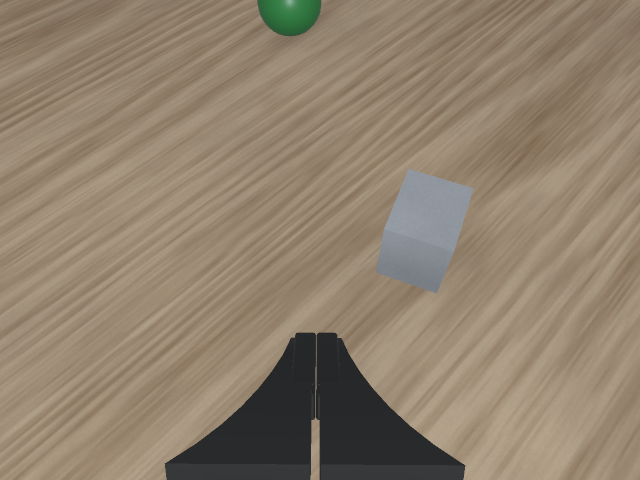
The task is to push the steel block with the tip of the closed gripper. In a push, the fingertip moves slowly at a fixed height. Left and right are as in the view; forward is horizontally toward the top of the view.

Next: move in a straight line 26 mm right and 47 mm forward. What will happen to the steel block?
It slides, and turns clockwise by about 15° (seen from above).

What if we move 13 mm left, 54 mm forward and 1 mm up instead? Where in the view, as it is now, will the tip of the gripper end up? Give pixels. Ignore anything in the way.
[281, 204]

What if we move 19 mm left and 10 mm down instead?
[259, 355]
